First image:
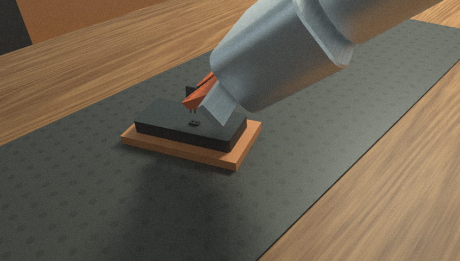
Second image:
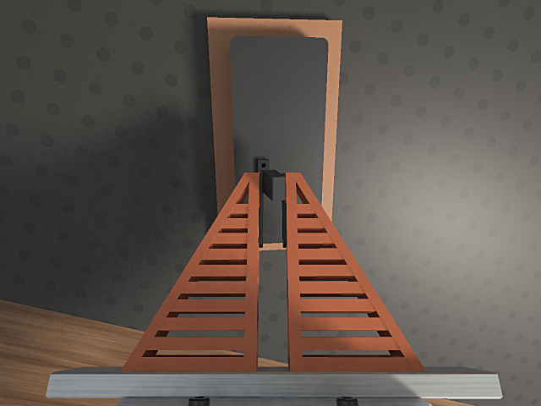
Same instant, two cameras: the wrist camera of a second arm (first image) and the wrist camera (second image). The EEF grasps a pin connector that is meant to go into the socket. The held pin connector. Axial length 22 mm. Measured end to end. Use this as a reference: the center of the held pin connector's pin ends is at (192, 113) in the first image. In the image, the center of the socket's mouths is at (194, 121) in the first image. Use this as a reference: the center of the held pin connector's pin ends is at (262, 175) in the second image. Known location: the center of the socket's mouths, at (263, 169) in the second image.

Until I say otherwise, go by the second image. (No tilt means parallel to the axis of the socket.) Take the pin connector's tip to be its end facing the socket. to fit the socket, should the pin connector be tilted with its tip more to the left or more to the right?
right

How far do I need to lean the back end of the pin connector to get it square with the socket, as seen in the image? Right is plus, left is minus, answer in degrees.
-10°

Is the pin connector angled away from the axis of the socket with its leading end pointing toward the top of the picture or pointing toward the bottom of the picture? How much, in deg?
0°

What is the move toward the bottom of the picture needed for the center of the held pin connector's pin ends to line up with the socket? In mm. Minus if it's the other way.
-0.6

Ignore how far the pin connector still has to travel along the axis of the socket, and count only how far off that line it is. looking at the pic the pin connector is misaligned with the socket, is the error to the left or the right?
to the left

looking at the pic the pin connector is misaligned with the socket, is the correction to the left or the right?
to the right

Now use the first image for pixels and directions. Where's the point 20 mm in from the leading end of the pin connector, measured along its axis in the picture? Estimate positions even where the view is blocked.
(191, 87)

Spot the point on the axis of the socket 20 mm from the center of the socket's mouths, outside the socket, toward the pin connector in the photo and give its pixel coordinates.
(191, 99)

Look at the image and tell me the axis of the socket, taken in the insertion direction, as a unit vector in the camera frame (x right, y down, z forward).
[0.06, 0.81, 0.58]

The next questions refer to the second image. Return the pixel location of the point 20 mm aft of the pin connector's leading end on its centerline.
(277, 187)

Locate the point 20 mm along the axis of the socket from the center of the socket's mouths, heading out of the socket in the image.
(268, 180)

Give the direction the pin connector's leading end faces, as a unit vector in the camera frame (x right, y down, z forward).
[-0.28, -0.28, 0.92]

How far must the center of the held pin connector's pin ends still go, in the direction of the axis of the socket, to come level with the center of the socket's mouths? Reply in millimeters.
9.1 mm

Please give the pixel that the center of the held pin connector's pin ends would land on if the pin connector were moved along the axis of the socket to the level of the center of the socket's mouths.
(260, 171)

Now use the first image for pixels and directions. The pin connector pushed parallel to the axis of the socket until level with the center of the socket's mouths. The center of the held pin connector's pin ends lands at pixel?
(194, 123)
